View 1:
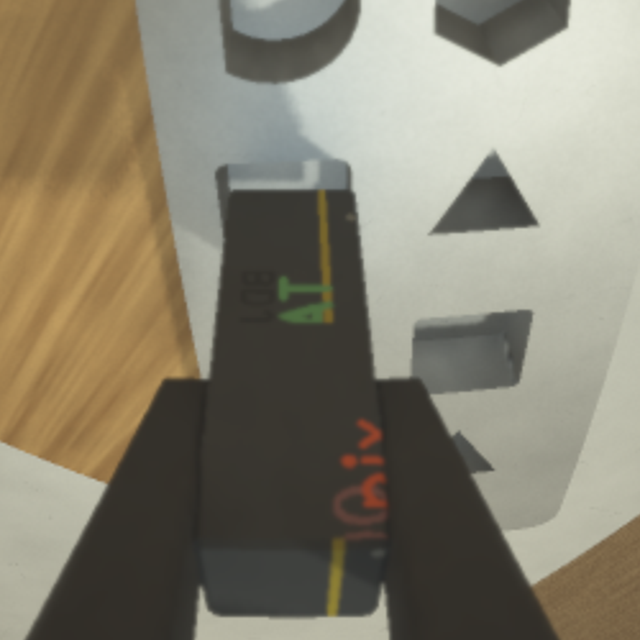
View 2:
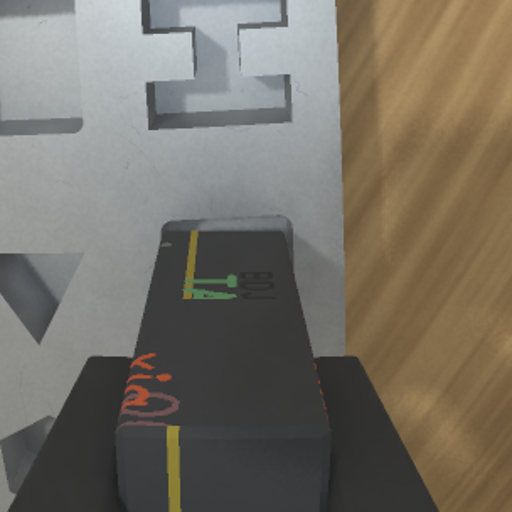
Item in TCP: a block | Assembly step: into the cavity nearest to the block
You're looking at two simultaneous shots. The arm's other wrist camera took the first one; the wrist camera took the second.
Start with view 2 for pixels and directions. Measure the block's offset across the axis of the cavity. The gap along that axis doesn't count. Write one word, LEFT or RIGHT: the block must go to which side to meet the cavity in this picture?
RIGHT
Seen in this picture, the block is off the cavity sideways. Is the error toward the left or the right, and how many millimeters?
Toward the left, 1.0 mm
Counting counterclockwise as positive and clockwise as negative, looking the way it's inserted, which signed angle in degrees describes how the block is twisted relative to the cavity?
-3°
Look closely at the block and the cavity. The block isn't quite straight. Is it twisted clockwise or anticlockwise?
clockwise
